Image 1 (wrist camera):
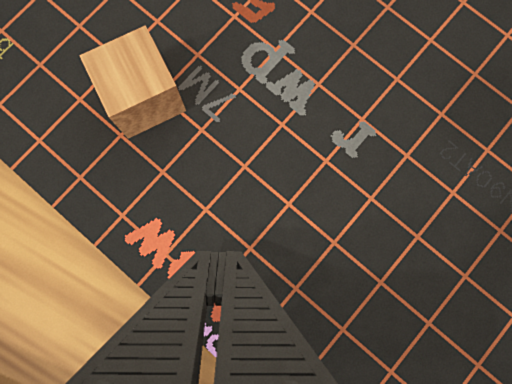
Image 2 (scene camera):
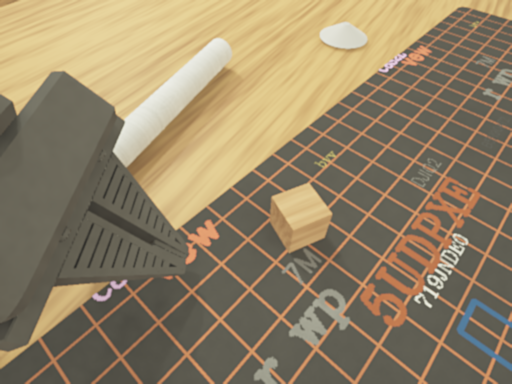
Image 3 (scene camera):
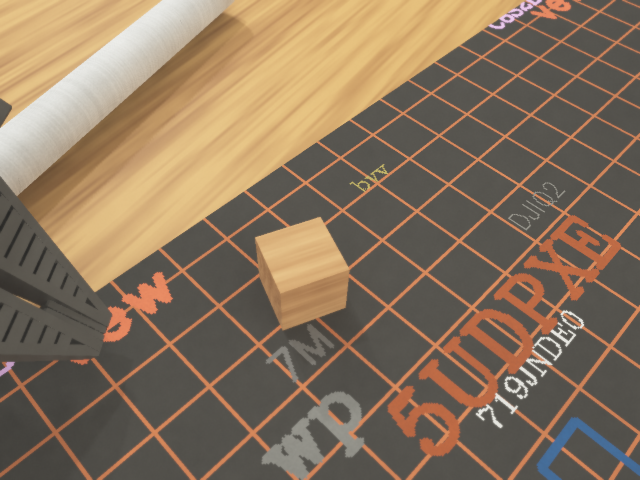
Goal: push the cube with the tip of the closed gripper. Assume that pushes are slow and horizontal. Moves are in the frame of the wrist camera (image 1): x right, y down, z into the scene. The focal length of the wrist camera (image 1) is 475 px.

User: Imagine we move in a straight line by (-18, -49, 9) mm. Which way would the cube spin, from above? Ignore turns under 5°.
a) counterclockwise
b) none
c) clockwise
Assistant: a
